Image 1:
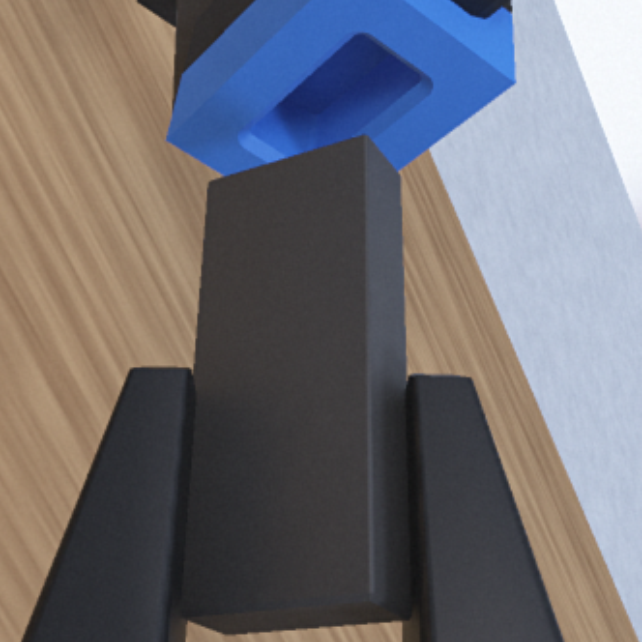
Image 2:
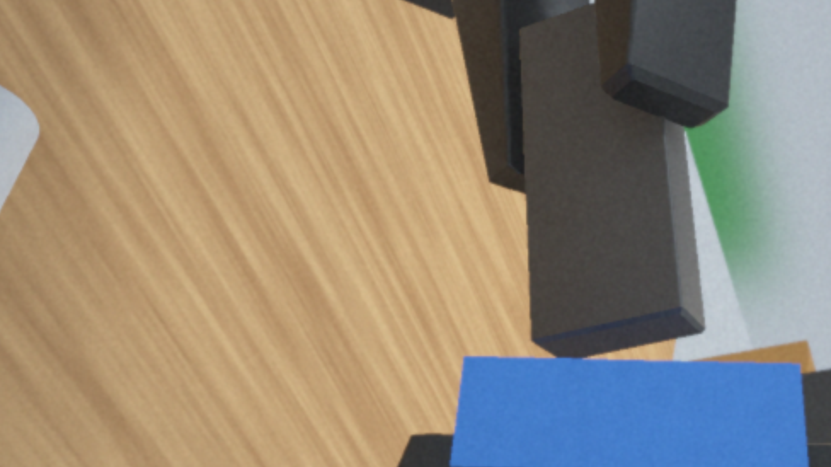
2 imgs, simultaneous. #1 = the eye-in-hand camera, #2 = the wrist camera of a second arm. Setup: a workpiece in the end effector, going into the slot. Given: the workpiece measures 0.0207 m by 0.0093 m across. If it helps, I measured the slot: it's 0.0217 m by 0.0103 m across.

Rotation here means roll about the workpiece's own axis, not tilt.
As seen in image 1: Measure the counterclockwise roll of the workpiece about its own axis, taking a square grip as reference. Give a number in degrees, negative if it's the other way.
29
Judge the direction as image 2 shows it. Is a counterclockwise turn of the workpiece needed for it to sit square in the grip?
yes
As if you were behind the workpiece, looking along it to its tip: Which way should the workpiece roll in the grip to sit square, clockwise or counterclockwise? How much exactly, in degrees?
clockwise, 29°
